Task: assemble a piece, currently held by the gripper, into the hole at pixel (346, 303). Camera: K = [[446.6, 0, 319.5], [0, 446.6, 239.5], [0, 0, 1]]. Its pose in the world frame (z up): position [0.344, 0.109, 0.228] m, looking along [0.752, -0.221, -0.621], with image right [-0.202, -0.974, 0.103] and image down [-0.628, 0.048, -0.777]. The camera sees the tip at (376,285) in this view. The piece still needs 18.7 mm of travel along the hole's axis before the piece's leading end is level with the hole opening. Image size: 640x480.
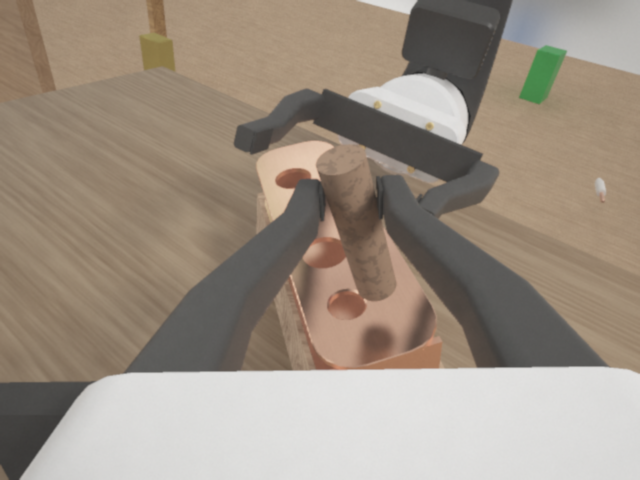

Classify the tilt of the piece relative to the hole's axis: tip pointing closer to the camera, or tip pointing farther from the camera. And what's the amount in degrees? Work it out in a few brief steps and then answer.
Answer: If it were straight, the piece would be seen about 42° from end-on
It's seen about 41° from end-on
Its tail end leans 42 - 41 = 1° closer to the camera, so its tip points farther from the camera
Answer: farther, 1°
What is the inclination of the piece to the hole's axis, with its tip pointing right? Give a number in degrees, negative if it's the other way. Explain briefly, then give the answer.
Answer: Tip at (376,285)
50 mm back along its center line: (350,193)
If it were straight, that would be at (372,188)
The difference has a component of 22.8 px left
At about 2.91 px/mm, that's 22.8 / 2.91 = 7.8 mm
Its tail end leans asin(7.8 / 50) = 9° that way, so its tip points right
Answer: 9
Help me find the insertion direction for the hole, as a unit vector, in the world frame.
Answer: [0.01, -0.22, -0.98]
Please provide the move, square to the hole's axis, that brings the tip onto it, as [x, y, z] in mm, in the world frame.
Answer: [9.3, 11.6, -2.5]
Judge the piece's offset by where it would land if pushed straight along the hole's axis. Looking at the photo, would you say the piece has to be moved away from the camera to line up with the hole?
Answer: Yes
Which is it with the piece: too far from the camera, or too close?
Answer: Too close to the camera, 6.6 mm.
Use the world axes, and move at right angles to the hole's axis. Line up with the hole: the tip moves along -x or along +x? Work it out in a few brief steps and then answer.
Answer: Move right ≈ -13.5 mm, along [-0.22, -0.95, 0.21]
Move farther from the camera ≈ 6.6 mm, along [0.98, -0.21, 0.06]
x: -13.5 × -0.22 + 6.6 × 0.98 = 9.4 mm
Answer: +x
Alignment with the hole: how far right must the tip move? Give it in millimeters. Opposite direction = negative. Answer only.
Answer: -13.5
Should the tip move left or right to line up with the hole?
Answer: left
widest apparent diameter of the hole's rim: 37 px
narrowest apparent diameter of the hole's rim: 28 px
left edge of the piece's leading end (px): (357,288)
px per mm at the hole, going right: 2.2
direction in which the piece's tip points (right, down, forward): [0.27, 0.70, 0.66]
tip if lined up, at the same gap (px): (343,276)
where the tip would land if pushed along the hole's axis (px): (377,313)
